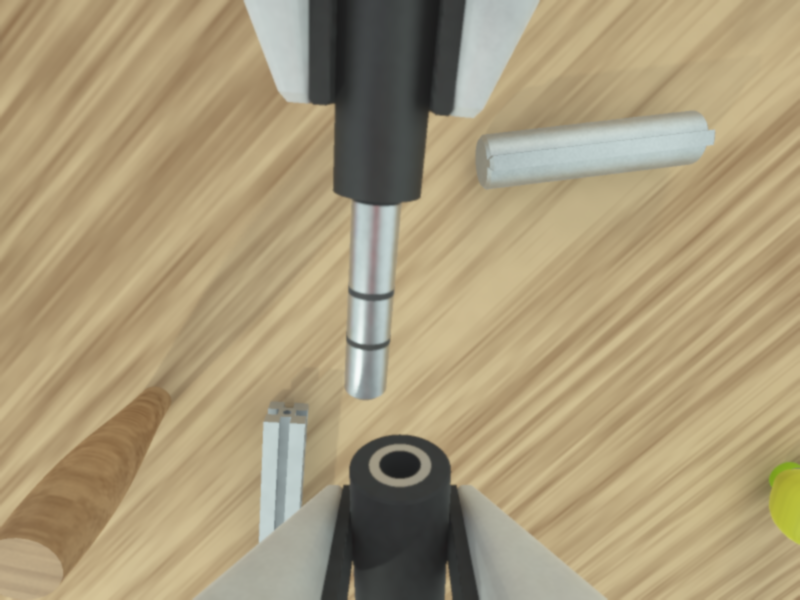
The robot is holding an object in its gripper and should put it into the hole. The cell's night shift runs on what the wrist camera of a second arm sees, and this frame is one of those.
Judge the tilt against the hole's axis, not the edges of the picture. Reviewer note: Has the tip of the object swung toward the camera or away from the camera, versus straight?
The tip has swung 4° away from the camera.

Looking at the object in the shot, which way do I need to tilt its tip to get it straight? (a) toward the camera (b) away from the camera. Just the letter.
a

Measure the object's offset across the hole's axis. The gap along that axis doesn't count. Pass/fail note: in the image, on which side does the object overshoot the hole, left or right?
Left

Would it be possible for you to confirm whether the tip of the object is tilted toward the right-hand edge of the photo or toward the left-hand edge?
It is tilted toward the left-hand edge.

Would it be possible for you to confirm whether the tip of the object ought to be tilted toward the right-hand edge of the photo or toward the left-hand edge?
It ought to be tilted toward the right-hand edge.

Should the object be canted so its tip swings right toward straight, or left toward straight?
Right
